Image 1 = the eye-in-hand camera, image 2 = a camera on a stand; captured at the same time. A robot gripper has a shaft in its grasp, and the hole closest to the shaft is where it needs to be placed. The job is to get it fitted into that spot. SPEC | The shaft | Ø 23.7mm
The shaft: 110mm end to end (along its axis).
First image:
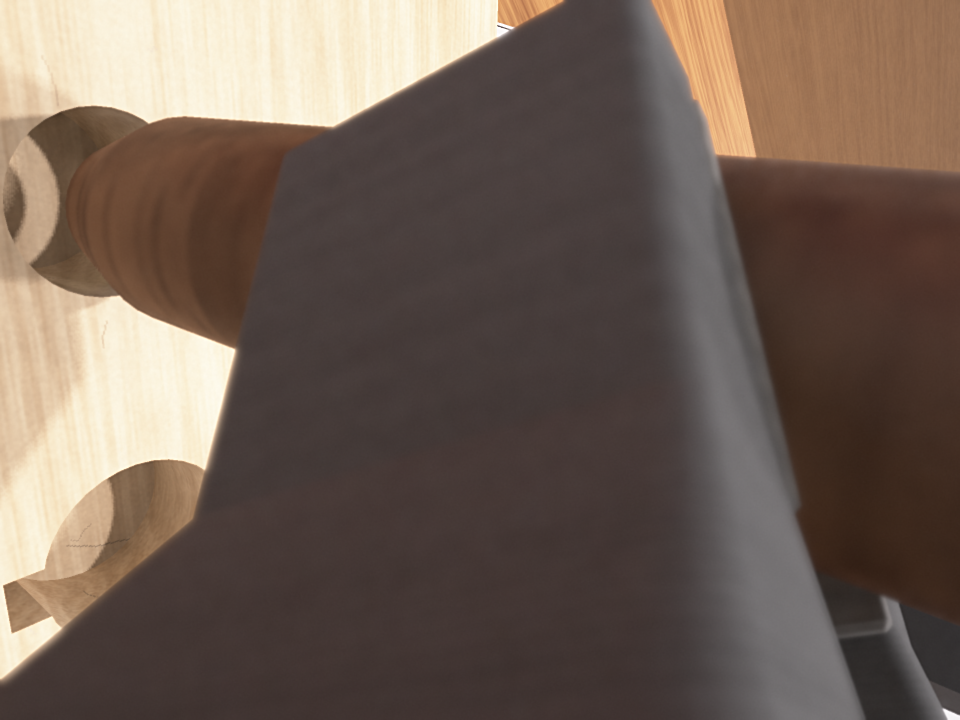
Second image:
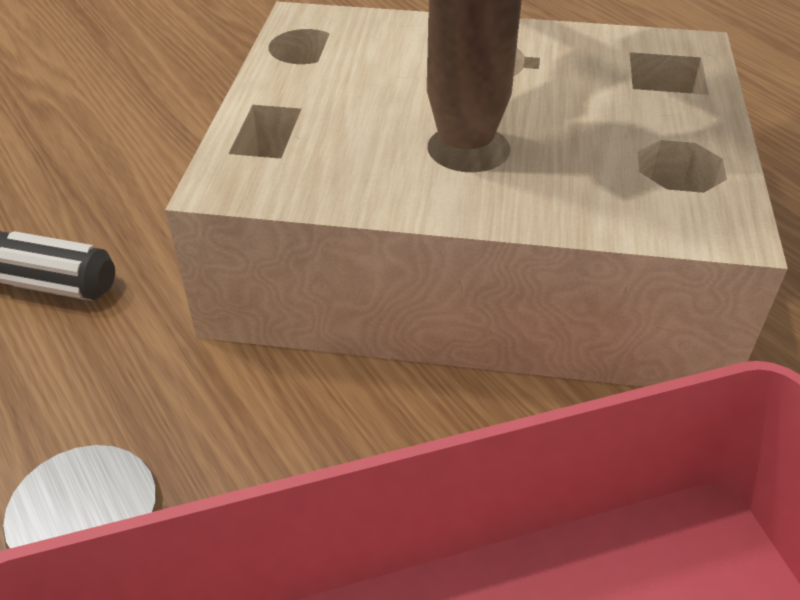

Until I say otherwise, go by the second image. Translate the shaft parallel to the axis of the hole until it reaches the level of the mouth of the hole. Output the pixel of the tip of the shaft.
(465, 146)
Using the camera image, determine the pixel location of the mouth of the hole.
(468, 147)
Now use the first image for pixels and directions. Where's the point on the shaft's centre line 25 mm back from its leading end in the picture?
(247, 235)
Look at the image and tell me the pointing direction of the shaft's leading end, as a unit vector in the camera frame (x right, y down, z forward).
[-0.76, -0.23, 0.61]
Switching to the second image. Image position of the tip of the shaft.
(466, 132)
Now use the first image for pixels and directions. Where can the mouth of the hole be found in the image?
(106, 204)
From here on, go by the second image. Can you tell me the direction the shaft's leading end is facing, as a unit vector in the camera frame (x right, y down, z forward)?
[0.00, 0.71, 0.70]
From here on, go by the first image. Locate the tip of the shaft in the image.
(132, 209)
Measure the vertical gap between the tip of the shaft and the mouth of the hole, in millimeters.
4.8
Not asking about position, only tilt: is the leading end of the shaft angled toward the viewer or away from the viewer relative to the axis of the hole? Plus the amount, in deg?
0°
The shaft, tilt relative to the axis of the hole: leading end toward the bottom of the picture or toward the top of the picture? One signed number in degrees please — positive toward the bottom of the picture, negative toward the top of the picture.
0
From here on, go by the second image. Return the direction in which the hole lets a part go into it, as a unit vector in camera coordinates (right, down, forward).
[0.00, 0.71, 0.70]
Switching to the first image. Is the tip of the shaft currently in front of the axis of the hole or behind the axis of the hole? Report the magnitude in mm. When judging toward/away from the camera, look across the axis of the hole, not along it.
1.0 mm behind
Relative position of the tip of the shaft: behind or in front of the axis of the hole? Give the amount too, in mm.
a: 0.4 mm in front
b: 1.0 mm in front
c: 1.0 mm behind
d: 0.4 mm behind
c
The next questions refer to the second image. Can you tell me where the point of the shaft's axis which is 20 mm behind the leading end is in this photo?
(470, 70)
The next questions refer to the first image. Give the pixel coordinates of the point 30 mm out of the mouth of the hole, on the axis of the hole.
(239, 234)
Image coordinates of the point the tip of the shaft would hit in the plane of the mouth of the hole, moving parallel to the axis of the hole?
(114, 205)
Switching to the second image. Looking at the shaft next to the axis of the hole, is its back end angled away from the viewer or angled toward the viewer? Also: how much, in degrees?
0°
